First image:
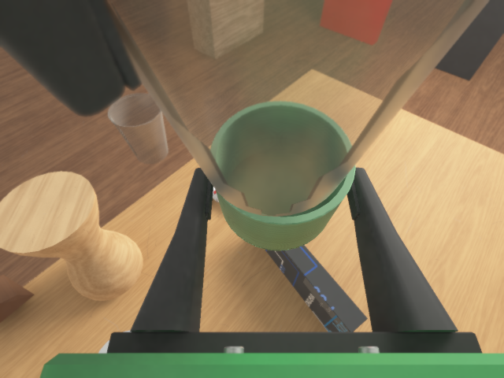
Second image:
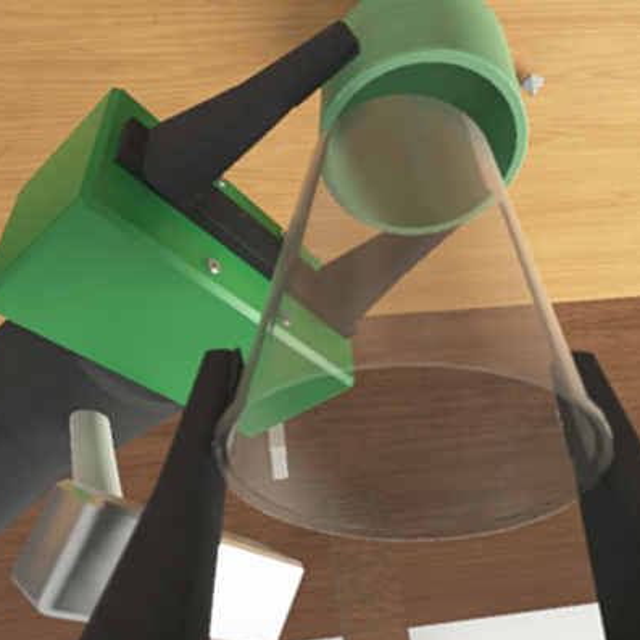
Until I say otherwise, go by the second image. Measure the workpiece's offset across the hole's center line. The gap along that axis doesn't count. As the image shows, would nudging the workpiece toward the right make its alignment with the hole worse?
No
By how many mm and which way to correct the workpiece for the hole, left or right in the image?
6.9 mm right
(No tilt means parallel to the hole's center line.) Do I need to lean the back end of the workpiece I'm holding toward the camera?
No.
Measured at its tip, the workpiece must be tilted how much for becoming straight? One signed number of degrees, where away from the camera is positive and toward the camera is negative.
-2°
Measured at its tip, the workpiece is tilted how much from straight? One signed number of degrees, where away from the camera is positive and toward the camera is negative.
+2°
